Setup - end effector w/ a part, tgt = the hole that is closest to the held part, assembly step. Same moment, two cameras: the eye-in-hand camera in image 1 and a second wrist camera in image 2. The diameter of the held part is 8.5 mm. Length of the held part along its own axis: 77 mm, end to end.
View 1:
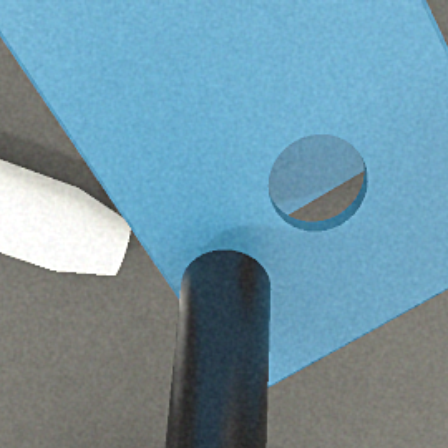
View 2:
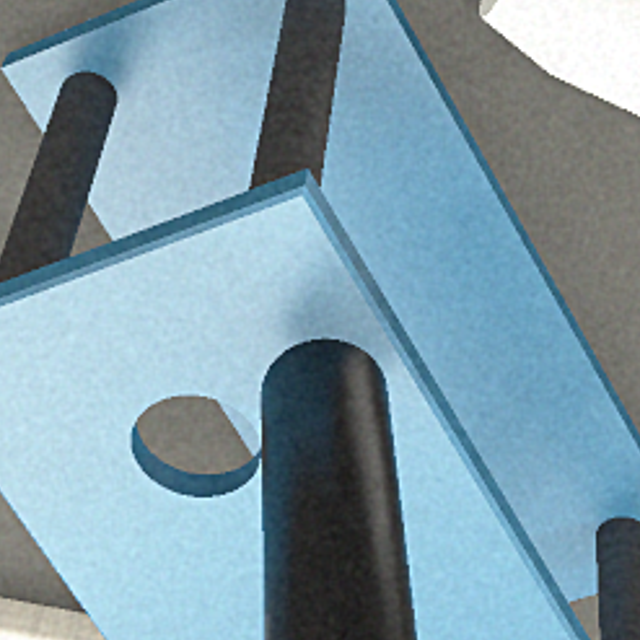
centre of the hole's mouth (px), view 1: (318, 184)
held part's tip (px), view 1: (225, 287)
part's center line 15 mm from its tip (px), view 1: (219, 391)
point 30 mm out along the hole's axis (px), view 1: (366, 337)
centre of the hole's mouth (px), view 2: (195, 446)
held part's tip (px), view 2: (324, 395)
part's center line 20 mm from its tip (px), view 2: (336, 578)
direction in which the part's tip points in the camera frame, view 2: [0.00, -0.29, 0.96]
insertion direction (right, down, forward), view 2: [0.12, -0.45, 0.89]
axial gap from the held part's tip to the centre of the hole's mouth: 3.1 mm
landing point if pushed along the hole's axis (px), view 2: (328, 364)
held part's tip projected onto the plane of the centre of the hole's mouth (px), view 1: (223, 273)
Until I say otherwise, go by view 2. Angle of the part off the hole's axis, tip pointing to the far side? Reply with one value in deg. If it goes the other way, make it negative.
10.5
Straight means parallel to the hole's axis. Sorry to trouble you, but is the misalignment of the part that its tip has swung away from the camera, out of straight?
Yes
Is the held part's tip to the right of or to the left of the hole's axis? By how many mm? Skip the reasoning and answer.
right, 8.1 mm
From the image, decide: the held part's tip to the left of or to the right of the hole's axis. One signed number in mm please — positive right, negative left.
8.1
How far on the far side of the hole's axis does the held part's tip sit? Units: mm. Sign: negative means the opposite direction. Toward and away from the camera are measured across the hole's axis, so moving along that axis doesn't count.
-9.3
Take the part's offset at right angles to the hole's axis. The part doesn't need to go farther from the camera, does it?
Yes, it does.
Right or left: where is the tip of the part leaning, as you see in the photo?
left
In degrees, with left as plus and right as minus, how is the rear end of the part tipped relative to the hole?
-5.3°
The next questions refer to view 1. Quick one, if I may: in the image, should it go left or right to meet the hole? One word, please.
right
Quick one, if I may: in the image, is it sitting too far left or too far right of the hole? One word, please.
left
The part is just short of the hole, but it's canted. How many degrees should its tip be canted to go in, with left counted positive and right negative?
+8.2°
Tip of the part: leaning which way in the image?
Right
